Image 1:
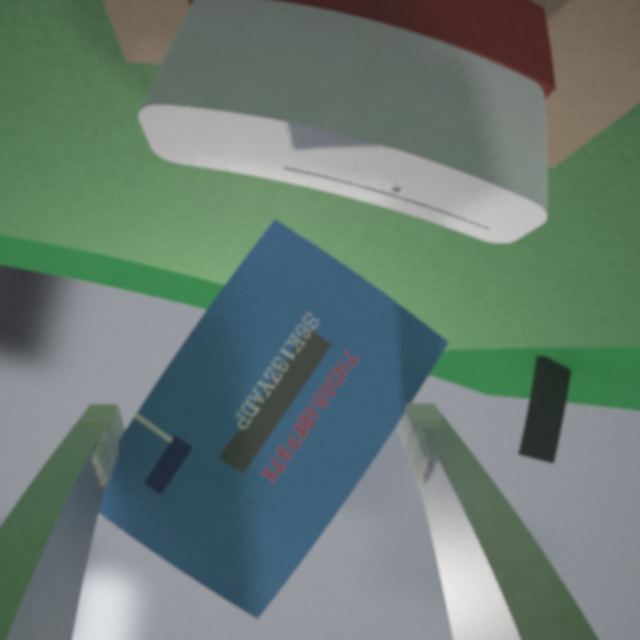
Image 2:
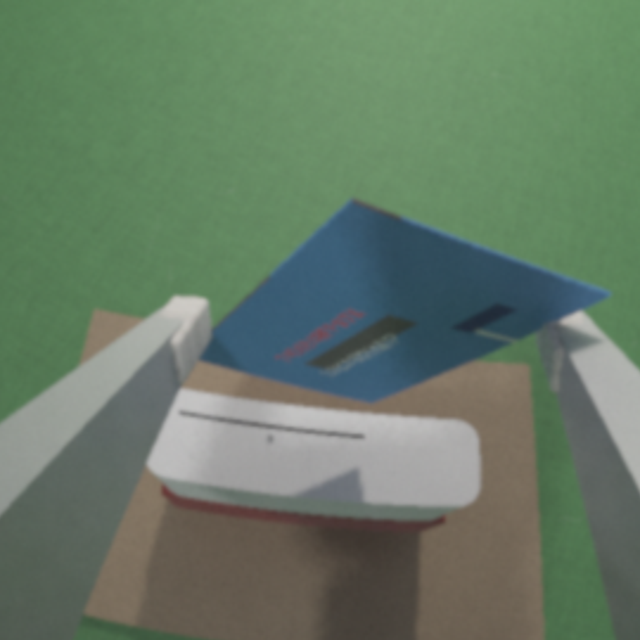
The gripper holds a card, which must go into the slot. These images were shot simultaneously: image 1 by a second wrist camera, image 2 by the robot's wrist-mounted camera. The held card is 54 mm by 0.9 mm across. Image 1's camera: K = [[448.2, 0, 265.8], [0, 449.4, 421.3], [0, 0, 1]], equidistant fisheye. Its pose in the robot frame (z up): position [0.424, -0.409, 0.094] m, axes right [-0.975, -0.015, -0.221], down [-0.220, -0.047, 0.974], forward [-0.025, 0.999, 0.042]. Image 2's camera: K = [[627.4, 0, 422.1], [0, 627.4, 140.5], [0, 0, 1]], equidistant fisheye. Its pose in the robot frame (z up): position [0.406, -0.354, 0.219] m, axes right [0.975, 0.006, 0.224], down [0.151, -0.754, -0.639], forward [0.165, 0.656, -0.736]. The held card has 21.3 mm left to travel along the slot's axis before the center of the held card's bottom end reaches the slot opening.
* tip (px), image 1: (364, 278)
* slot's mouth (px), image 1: (392, 195)
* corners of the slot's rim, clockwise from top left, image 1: (288, 167), (487, 227), (485, 228), (288, 170)
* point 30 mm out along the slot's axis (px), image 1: (372, 307)
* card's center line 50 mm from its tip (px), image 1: (249, 445)
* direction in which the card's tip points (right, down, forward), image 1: [0.57, -0.82, -0.01]
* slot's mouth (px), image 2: (271, 426)
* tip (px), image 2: (282, 381)
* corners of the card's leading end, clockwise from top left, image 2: (190, 355), (367, 399), (366, 402), (189, 358)
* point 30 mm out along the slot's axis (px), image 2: (273, 397)
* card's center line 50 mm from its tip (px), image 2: (382, 326)
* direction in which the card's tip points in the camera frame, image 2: [-0.57, 0.52, 0.64]
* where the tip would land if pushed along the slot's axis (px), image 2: (280, 403)
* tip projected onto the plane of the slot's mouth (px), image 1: (377, 205)

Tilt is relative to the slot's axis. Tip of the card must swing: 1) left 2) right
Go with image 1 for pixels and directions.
1

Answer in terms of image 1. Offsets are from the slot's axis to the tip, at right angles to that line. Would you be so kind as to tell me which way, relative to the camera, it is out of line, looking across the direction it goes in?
Away from the camera

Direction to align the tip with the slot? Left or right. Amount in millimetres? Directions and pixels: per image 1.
right, 3.2 mm

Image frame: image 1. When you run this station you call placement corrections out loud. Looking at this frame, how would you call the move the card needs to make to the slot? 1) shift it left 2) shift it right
2

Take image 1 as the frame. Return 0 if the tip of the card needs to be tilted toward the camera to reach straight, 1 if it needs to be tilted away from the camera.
0

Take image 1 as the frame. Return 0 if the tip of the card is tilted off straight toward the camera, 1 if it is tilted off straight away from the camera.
1

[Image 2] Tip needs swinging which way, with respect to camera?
Toward the camera.

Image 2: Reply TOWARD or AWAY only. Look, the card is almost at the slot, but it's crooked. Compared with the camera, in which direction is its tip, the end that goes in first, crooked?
AWAY

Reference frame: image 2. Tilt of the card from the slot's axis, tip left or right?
left

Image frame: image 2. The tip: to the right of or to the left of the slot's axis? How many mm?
right, 2.1 mm

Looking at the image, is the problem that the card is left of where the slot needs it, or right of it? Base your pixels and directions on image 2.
It's right of it.
